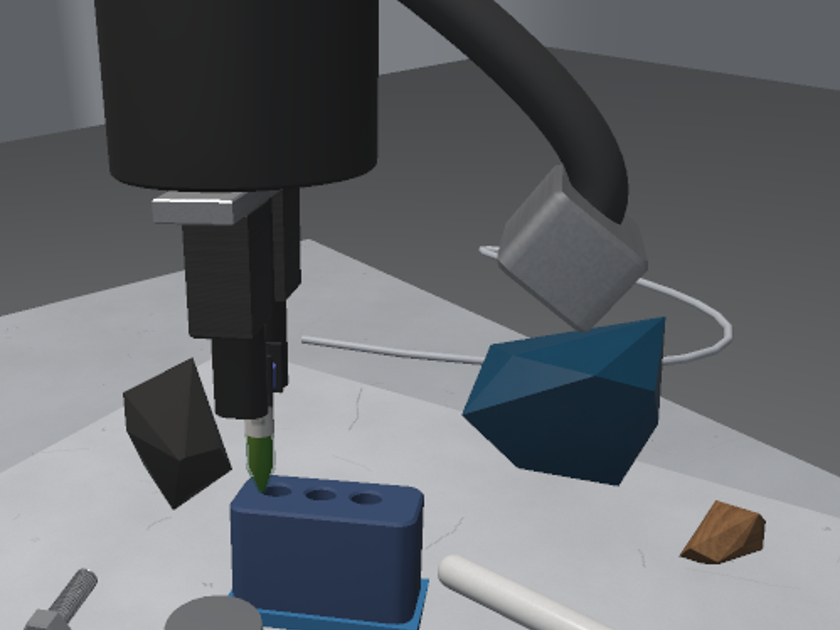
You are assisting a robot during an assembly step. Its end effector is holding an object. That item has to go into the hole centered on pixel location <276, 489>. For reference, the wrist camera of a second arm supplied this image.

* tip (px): x=261, y=491
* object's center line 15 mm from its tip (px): x=260, y=447
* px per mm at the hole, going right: 3.1
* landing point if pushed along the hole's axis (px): x=262, y=495
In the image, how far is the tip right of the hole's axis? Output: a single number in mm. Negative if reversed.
-4.7
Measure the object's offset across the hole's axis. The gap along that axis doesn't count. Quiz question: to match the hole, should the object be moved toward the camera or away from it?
Away from it
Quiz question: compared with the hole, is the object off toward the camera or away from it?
Toward it
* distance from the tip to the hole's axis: 6.5 mm
